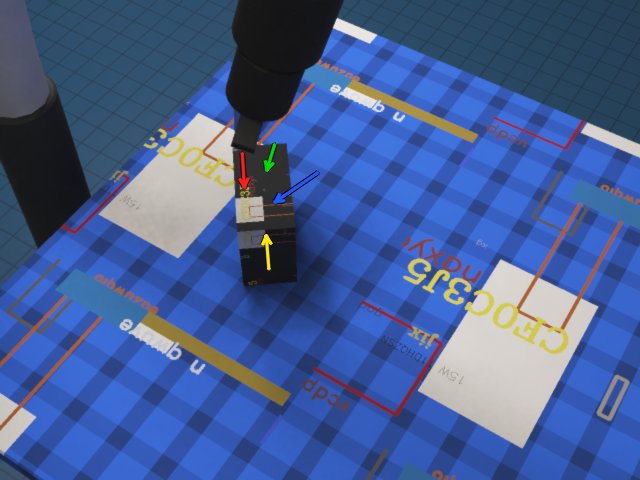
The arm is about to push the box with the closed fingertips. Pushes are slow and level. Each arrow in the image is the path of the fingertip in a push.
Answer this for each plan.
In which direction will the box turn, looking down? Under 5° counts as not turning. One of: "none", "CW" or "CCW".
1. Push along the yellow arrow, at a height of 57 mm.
none
